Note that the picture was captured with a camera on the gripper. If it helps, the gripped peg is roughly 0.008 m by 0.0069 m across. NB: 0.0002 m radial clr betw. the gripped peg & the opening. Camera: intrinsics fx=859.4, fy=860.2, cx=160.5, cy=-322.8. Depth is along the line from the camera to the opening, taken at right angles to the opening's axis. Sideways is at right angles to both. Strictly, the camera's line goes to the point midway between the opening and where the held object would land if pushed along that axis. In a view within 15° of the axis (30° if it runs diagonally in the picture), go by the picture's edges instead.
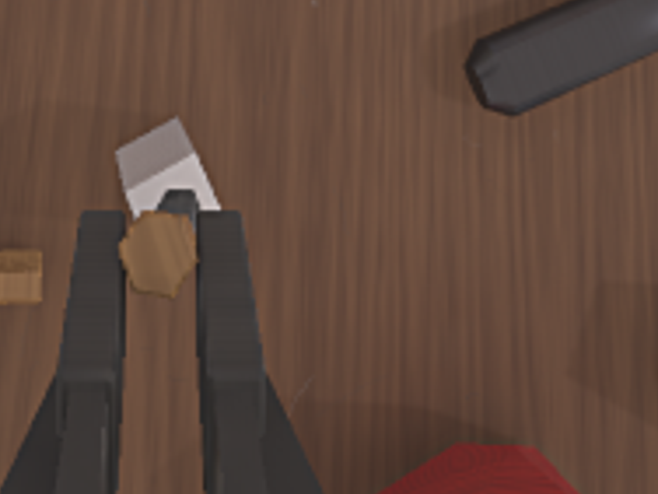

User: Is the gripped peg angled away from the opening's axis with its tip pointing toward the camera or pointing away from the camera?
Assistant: away

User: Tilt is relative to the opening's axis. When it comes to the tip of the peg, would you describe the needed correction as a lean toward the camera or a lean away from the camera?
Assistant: Toward

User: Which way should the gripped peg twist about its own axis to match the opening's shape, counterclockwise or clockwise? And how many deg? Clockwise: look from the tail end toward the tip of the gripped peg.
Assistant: 4 deg counterclockwise

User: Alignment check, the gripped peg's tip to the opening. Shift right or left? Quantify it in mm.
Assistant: 2 mm right

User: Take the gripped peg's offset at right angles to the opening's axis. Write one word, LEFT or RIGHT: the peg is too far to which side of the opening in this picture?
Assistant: LEFT

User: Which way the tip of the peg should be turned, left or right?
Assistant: It should be turned to the left.

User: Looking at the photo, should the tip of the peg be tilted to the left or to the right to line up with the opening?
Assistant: To the left.
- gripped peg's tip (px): [172, 240]
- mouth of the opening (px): [178, 215]
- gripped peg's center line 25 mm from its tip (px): [166, 245]
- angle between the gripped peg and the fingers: 32 deg
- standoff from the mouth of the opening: 7 mm
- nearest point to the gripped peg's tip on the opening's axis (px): [185, 233]
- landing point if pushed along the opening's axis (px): [166, 222]
